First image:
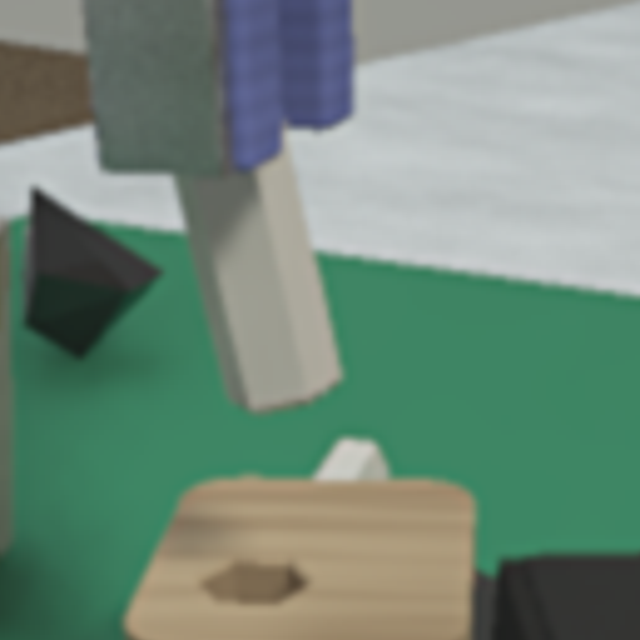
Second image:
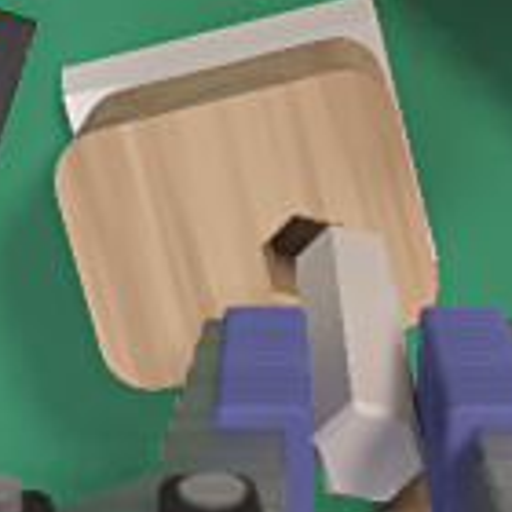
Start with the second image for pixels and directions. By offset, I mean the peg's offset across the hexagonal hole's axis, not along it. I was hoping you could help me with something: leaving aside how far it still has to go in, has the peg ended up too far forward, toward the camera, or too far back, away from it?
forward
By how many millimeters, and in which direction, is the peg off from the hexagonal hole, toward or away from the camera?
6 mm toward the camera
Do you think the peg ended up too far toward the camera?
Yes
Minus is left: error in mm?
4 mm
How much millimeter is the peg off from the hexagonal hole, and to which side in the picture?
4 mm to the right
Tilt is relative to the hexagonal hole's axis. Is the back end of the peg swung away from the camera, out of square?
Yes
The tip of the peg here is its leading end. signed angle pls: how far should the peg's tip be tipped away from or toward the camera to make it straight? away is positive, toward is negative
+11°
